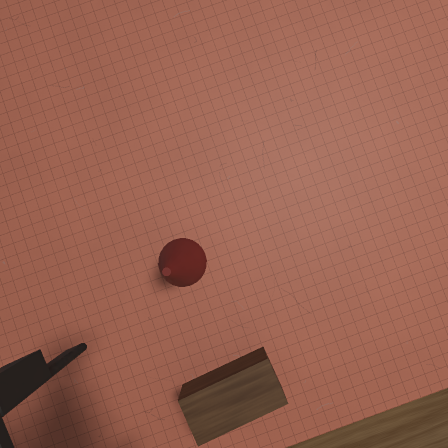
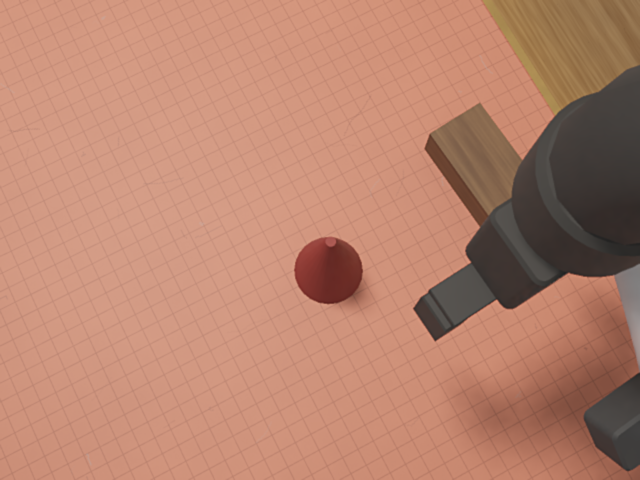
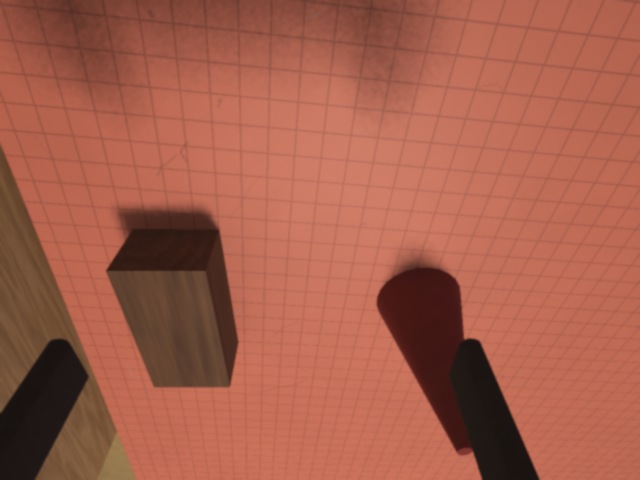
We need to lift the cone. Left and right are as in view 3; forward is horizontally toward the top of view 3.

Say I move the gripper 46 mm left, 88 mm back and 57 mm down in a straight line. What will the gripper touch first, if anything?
Nothing
